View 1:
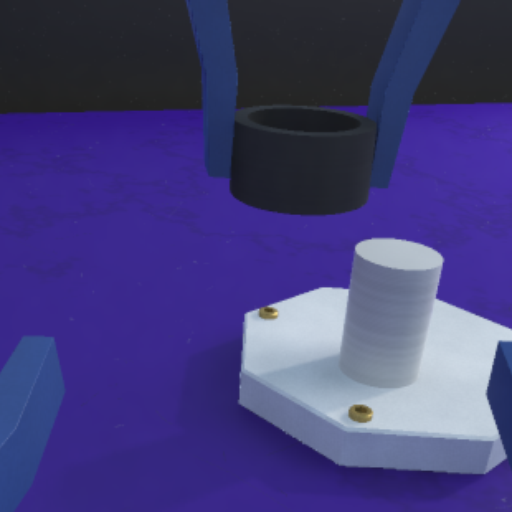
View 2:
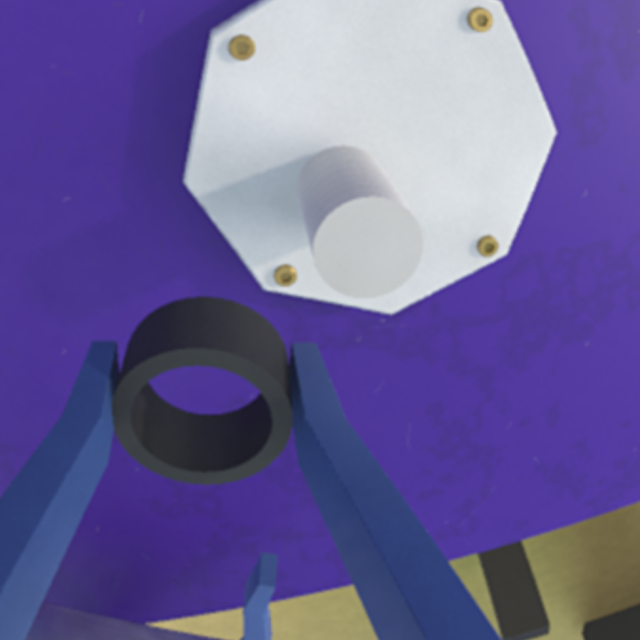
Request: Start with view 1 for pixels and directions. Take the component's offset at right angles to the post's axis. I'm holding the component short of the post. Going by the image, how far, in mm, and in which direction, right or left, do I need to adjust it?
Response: 27 mm, right
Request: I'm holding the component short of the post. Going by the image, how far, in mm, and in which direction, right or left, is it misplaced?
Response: 27 mm, left
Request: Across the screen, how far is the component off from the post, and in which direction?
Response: 27 mm to the left
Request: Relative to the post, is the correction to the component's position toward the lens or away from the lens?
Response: Away from the lens
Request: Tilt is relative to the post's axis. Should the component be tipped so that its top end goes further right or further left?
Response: right
